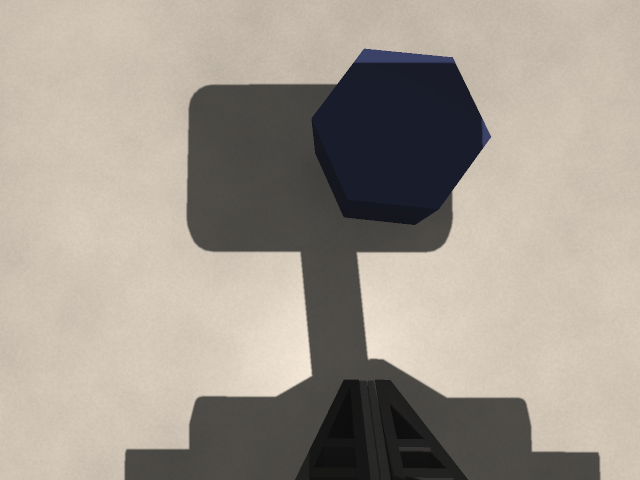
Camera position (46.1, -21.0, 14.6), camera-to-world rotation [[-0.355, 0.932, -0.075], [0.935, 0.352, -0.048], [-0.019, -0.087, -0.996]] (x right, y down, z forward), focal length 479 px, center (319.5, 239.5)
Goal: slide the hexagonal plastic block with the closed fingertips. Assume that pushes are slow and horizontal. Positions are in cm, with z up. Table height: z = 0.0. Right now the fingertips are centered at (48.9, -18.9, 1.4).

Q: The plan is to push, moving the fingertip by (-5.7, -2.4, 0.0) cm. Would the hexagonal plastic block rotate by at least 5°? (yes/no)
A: yes

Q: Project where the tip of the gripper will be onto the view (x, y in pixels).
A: (355, 180)

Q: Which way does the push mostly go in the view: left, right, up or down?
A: up

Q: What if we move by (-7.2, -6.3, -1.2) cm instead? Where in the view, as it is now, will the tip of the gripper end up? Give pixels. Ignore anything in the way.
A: (255, 102)

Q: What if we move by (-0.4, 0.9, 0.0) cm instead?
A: (403, 405)

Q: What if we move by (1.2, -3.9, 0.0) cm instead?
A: (215, 398)

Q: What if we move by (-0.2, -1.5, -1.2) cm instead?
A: (317, 370)

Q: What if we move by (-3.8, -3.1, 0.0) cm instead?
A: (308, 234)

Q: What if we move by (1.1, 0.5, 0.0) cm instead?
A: (368, 454)
